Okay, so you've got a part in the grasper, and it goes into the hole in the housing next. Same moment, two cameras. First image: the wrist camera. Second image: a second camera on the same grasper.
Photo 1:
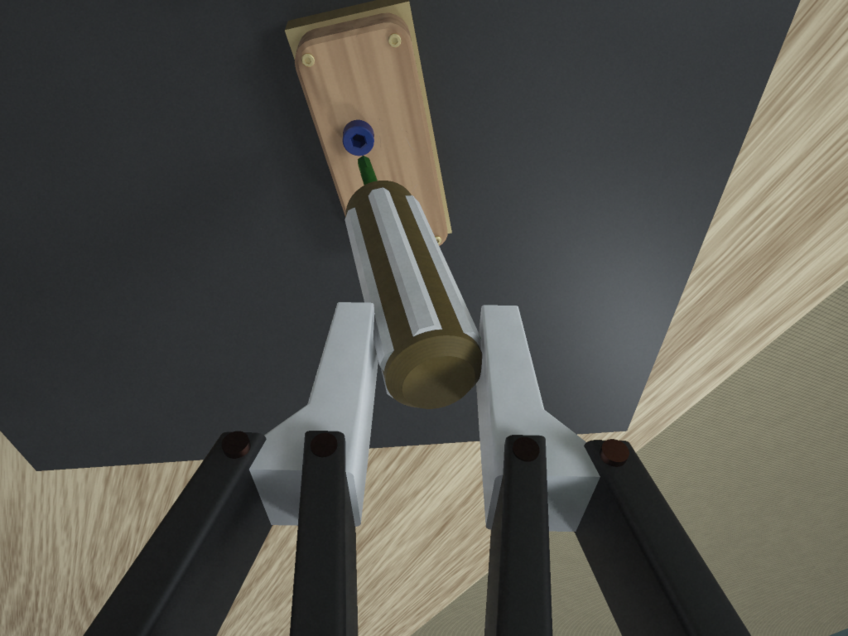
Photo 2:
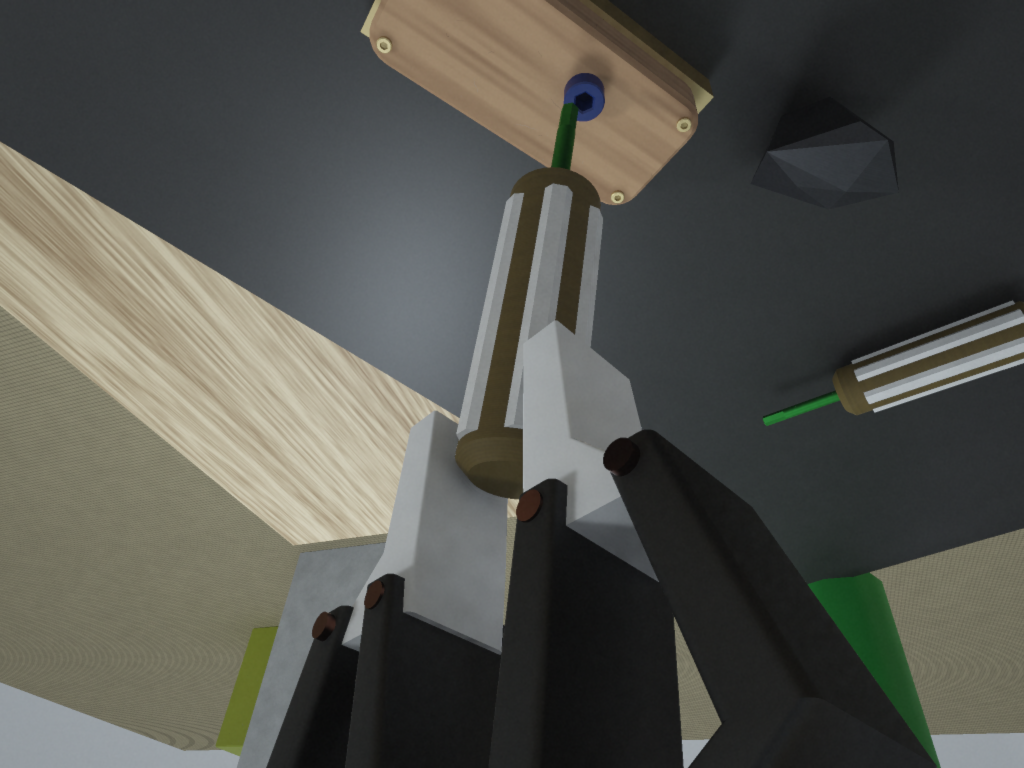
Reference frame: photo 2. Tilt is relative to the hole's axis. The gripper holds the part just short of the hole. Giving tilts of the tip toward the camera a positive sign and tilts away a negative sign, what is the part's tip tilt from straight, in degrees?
+8°
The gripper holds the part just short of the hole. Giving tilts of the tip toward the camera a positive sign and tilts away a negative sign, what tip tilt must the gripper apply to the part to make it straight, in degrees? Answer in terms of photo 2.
-8°
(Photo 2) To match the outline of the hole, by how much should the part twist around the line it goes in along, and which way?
Anticlockwise, 11°.
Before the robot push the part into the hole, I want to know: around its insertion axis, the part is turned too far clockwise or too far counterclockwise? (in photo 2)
Too far clockwise
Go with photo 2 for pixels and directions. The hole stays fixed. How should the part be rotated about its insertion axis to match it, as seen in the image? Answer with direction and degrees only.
counterclockwise 11 degrees
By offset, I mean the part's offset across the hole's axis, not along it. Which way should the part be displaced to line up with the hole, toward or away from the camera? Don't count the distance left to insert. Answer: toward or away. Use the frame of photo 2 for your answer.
away
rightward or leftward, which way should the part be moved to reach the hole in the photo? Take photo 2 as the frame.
rightward
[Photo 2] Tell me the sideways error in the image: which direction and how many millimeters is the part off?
Left, 3.9 mm
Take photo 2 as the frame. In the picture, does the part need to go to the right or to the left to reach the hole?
It needs to go to the right.
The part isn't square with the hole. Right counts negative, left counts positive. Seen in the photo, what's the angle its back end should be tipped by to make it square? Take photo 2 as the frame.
-5°
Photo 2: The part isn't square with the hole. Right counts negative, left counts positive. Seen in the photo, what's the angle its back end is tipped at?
5°
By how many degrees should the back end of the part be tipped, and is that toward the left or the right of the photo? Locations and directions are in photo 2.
5°, toward the right.
